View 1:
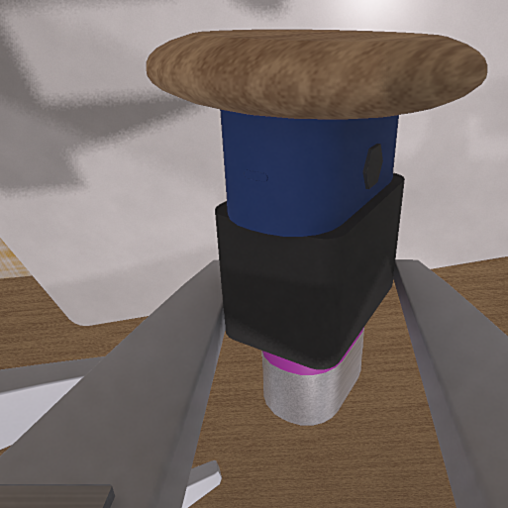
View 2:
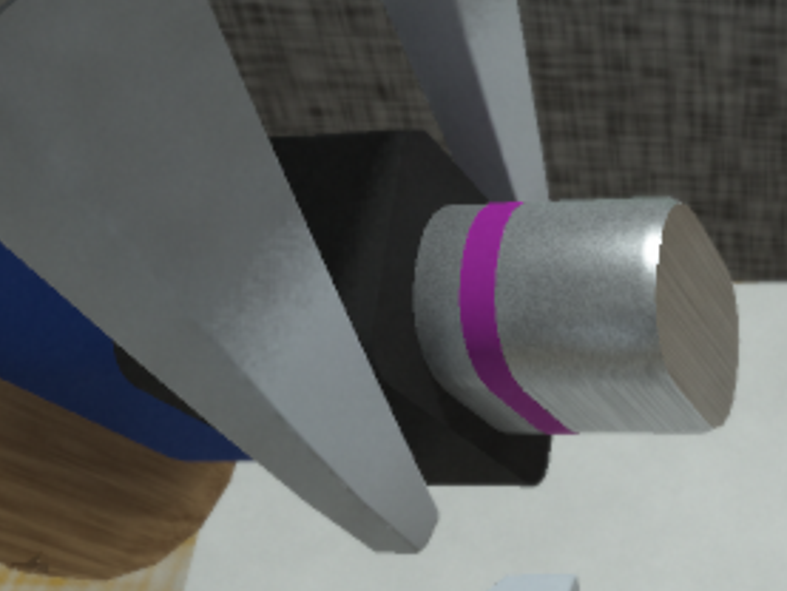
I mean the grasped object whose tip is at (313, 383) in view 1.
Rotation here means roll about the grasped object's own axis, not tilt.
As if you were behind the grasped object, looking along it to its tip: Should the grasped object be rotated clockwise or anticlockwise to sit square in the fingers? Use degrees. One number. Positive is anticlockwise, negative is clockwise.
28
